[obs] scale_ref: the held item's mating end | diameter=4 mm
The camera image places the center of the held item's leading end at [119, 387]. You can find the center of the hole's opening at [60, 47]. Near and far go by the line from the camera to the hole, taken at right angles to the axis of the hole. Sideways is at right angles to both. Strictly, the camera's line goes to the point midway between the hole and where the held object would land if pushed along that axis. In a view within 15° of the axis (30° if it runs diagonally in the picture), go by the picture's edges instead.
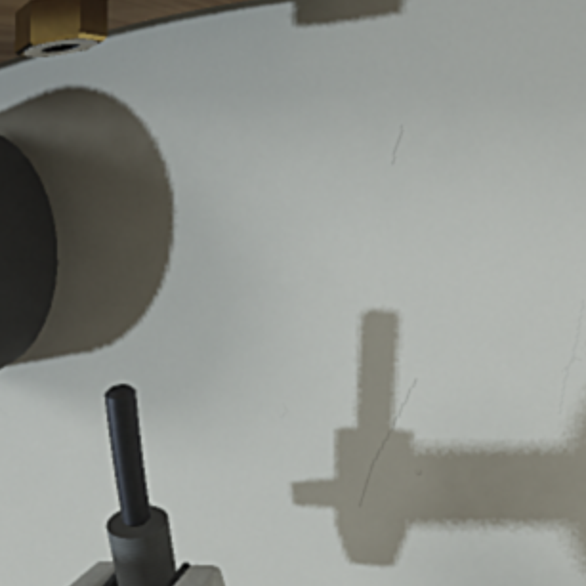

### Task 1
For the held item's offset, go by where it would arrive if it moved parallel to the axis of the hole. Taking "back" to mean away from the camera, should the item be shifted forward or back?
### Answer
back

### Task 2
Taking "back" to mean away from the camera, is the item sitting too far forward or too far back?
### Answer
too far forward

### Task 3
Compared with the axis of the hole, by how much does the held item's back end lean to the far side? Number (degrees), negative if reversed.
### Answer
4

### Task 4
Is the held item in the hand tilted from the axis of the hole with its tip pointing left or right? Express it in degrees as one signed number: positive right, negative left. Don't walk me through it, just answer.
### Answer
5

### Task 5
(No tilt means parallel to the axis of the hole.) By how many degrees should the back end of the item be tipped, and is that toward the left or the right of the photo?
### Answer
5°, toward the right.

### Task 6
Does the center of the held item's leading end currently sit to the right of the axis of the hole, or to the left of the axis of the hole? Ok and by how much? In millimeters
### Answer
3.3 mm right

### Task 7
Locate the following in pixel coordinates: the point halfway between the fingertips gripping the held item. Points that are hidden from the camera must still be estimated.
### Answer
[160, 573]

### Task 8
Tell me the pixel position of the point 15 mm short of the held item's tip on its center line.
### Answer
[133, 500]

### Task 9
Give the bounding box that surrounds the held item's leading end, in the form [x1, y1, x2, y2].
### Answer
[108, 383, 130, 392]

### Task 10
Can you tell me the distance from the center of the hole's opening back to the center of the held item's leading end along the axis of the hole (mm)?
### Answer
40.3

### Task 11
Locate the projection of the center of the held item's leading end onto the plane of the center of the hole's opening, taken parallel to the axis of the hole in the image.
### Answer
[89, 39]

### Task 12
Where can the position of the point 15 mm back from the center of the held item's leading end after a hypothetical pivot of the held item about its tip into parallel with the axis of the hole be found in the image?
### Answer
[143, 501]
